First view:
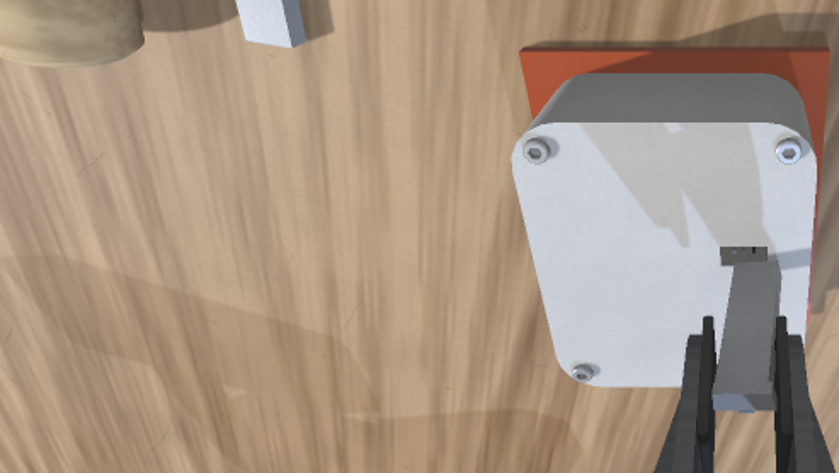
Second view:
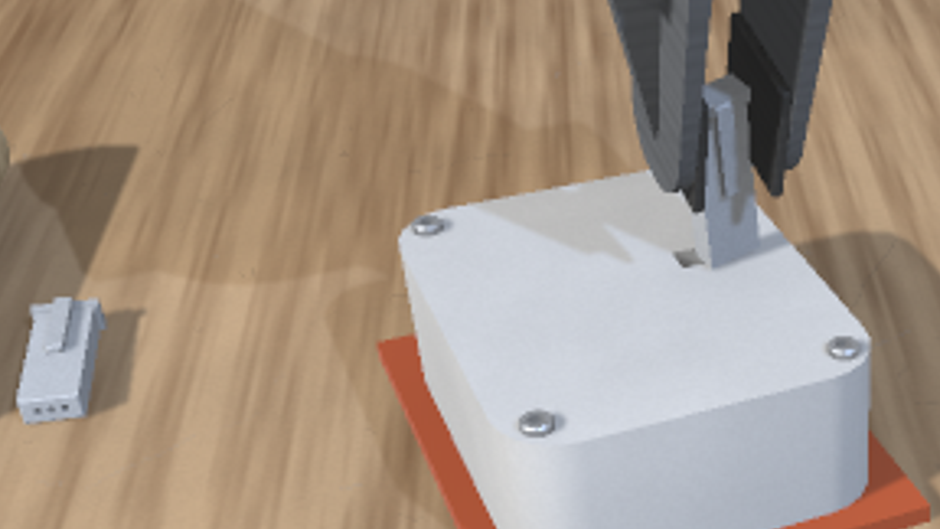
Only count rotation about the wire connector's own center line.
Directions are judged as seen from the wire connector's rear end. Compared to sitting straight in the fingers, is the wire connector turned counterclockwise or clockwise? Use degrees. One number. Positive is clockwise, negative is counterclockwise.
-11
